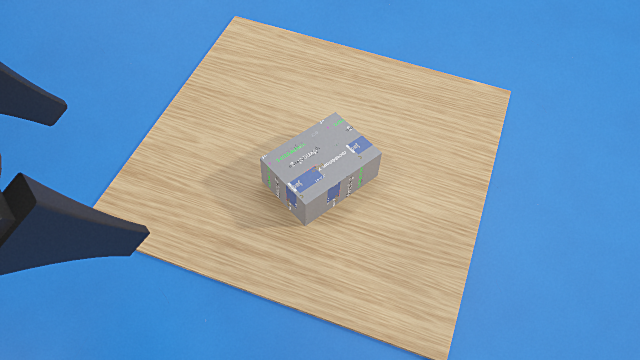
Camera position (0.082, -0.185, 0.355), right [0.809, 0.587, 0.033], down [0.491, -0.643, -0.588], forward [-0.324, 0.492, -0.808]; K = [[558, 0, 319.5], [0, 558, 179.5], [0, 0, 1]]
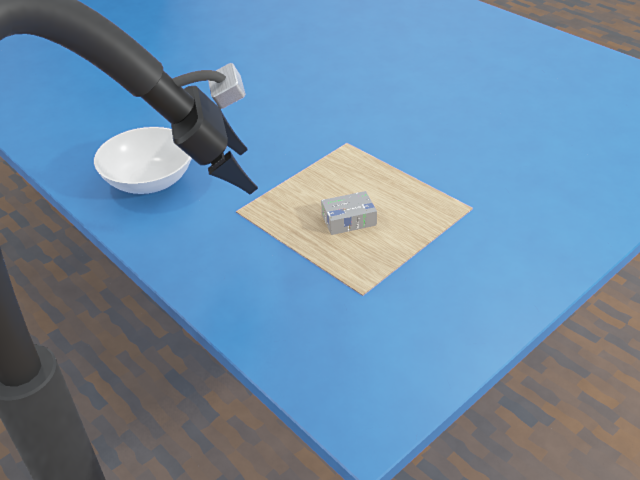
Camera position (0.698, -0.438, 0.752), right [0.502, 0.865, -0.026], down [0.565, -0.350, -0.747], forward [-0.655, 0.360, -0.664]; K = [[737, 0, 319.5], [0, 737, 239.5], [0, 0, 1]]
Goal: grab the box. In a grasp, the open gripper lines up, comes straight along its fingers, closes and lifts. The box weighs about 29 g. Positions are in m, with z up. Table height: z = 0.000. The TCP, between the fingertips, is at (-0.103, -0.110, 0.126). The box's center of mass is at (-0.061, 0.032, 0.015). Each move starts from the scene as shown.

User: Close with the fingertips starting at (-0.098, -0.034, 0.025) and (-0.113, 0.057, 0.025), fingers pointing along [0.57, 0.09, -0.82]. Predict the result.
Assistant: The fingers miss it, and close on air.

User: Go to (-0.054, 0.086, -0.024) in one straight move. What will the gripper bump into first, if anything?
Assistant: The table

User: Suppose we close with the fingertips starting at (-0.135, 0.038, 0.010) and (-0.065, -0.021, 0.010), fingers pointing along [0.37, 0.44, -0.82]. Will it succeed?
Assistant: No

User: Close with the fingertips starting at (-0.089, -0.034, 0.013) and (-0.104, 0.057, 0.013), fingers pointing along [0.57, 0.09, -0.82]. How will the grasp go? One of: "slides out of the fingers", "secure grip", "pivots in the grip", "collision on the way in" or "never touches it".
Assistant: slides out of the fingers

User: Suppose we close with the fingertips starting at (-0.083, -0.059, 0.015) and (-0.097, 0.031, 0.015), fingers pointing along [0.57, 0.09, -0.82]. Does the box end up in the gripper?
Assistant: No.

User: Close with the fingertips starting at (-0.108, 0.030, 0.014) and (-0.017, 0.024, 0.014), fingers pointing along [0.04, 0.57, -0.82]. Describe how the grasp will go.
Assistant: It's held firmly, and lifts cleanly.

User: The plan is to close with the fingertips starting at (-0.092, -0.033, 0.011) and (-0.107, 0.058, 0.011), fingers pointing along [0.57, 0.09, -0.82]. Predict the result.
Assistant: It slips out as the fingers close.

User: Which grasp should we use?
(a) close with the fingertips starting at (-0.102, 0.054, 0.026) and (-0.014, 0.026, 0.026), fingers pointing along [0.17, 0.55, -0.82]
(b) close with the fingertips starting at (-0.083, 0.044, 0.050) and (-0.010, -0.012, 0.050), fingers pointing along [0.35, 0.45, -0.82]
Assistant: (a)

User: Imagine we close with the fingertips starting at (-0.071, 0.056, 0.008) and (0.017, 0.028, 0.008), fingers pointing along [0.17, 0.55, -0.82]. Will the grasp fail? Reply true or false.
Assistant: true
